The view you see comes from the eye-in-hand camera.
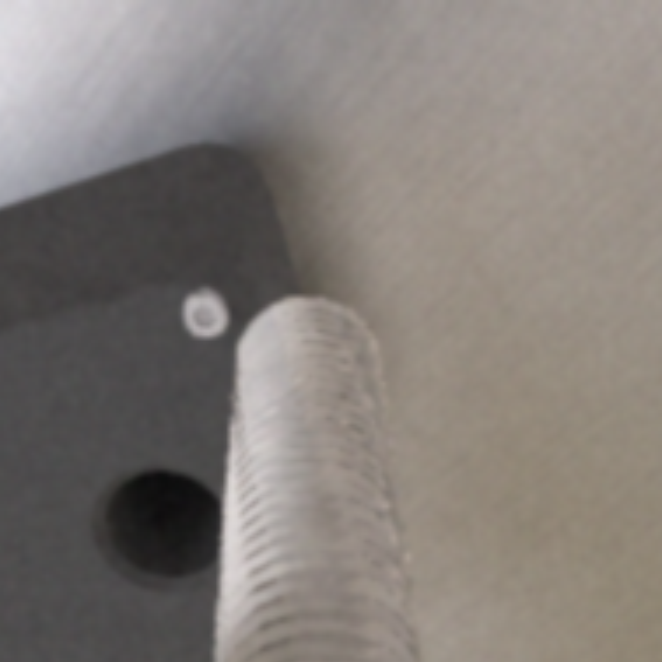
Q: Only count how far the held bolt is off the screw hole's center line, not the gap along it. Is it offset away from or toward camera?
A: Toward
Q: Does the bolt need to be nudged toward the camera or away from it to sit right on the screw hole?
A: Away from it
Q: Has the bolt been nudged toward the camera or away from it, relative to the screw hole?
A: Toward it
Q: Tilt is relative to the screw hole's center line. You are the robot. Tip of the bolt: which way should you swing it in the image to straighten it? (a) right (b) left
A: a
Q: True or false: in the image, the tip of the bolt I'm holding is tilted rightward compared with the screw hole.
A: False
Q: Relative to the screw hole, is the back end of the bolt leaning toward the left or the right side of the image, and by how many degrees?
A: Toward the right side, 2 degrees
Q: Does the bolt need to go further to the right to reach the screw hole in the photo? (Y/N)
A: N
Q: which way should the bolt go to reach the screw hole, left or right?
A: left
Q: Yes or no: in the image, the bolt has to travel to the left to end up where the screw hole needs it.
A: Yes
